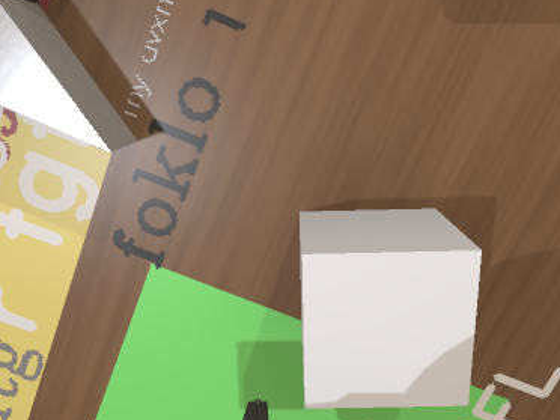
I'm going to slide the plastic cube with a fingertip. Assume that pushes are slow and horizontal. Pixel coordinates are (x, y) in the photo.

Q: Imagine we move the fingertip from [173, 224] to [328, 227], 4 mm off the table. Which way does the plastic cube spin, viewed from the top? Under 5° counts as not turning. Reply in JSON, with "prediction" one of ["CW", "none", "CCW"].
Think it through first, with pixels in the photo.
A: In the photo, it goes mostly right.
The center of mass is at [376, 299]. Projected to the push's height, it's at [368, 279].
The push's line passes above the center of mass.
Pushing right, above the center of mass, turns it clockwise.
Answer: {"prediction": "CW"}
